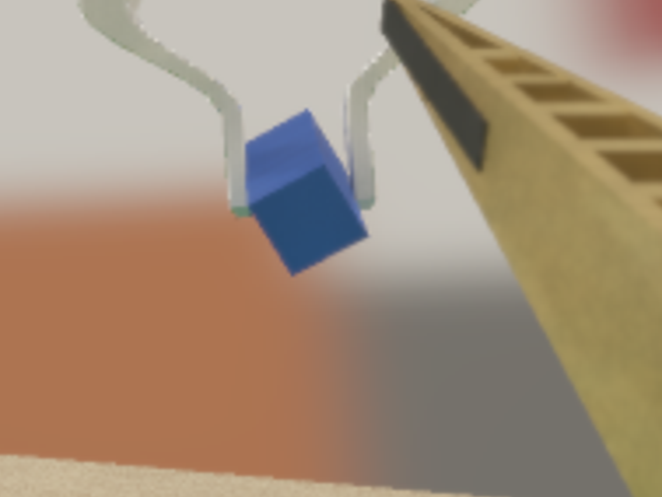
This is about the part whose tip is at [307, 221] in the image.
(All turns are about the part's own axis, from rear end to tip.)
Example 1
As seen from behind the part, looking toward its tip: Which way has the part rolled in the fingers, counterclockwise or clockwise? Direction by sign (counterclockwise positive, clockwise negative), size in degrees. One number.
-26
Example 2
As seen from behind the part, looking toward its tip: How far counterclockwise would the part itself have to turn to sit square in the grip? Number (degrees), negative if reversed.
26
